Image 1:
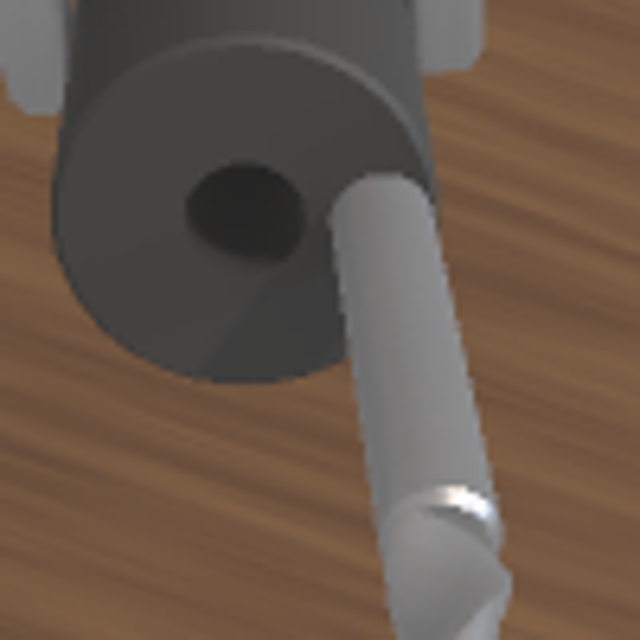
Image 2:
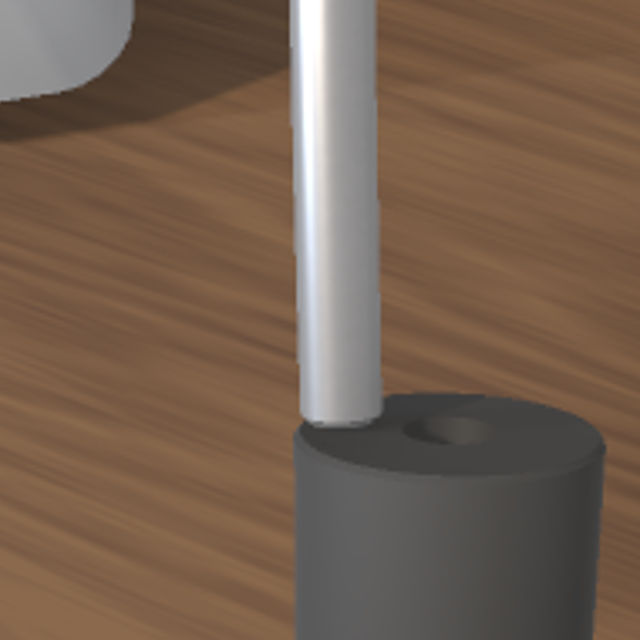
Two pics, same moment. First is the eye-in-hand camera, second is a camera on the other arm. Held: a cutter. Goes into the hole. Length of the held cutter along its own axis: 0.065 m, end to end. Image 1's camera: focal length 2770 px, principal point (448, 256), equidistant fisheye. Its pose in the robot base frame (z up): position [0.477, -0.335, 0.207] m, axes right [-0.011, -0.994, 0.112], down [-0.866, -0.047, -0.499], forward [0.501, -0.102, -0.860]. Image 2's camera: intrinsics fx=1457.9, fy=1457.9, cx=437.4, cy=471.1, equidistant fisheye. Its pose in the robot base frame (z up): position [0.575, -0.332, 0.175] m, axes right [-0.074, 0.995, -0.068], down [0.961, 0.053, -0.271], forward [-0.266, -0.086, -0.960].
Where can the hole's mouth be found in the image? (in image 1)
(244, 219)
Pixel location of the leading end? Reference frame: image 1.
(380, 215)
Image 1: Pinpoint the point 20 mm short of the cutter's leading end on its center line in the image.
(420, 427)
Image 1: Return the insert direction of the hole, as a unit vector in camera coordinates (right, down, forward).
[-0.07, -0.45, 0.89]
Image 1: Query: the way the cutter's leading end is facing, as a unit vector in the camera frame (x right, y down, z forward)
[-0.11, -0.47, 0.87]
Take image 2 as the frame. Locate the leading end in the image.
(341, 420)
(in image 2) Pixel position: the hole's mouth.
(449, 430)
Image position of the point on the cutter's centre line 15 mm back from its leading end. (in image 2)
(335, 179)
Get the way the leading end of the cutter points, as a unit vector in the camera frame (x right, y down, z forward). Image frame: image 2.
[0.01, 0.96, 0.28]
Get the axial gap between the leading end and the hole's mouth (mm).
0.5
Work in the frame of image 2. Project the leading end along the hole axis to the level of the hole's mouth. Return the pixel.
(341, 428)
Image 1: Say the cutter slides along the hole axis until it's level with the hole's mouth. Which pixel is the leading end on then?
(380, 211)
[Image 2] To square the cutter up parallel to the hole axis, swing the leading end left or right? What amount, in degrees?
2° left
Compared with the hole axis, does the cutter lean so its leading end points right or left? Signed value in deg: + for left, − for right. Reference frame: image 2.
-2
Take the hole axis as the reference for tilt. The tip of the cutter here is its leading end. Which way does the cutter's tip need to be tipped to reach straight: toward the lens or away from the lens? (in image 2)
Away from the lens, by 2°.
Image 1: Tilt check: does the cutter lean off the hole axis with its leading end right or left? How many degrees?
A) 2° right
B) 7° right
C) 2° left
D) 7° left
C
